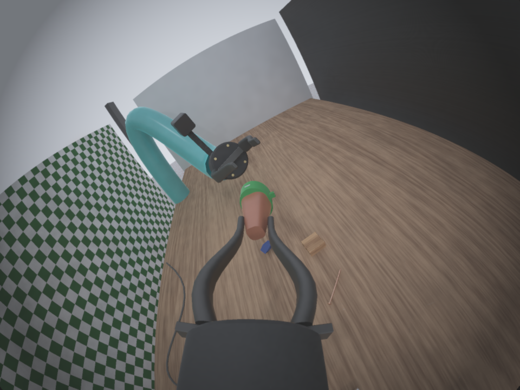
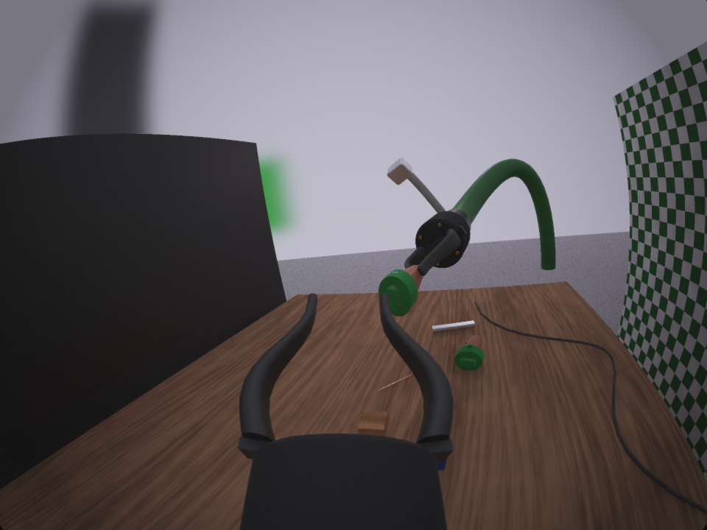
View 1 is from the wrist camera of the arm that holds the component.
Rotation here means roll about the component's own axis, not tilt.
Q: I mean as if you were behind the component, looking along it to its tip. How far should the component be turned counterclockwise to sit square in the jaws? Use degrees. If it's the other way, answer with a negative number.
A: -27

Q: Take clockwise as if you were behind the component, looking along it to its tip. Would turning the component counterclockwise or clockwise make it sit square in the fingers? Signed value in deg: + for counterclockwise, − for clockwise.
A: -27

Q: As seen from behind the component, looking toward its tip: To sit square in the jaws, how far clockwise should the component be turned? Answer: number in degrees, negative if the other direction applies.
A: +27

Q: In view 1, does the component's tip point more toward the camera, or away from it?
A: Away

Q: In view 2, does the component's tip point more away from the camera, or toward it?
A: Toward
